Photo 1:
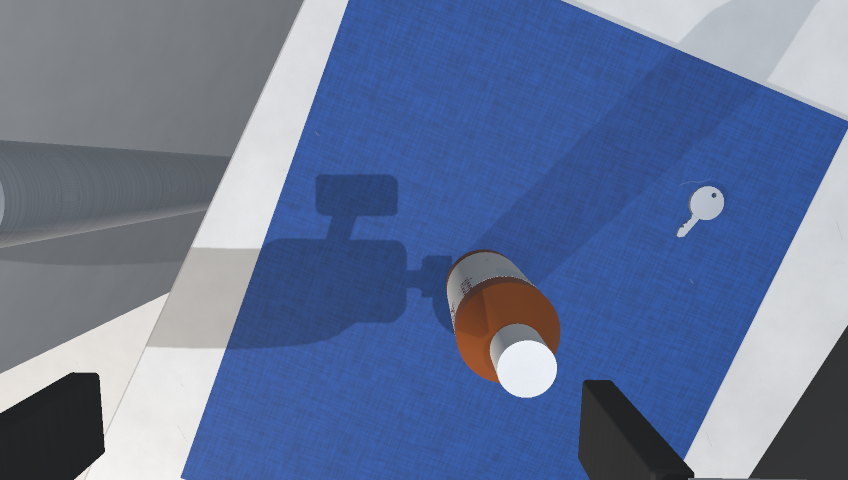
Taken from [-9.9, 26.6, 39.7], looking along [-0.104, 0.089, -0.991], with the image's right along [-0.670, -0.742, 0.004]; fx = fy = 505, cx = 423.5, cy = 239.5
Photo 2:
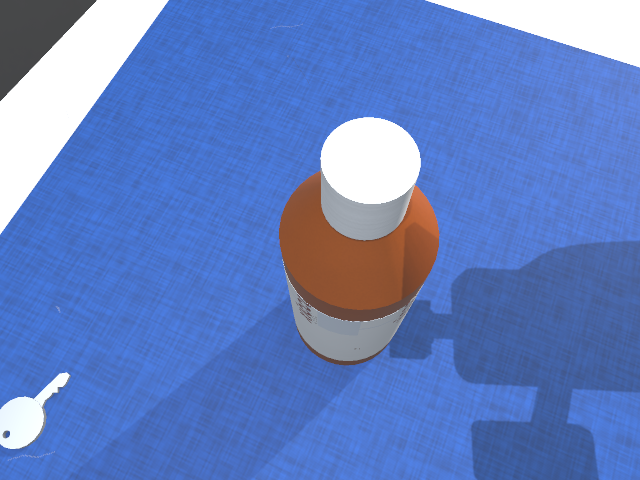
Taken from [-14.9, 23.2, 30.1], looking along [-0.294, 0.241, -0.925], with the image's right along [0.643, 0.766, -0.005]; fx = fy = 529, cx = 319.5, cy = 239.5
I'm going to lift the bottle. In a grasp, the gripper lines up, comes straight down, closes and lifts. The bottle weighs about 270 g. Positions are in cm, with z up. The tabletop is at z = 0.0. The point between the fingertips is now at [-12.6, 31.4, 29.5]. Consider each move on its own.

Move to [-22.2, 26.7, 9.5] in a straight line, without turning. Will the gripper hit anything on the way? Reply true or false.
true

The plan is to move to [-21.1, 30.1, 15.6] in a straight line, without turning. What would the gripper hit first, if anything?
Nothing

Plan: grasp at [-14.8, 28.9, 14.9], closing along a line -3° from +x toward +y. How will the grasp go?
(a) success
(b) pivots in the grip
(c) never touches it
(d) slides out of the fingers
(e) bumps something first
e

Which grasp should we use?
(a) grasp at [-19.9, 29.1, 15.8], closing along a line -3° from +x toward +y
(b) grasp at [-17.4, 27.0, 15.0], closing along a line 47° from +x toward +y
(a)

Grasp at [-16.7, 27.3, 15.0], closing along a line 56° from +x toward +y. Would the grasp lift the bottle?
No

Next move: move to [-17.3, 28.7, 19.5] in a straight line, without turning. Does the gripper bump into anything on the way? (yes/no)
no
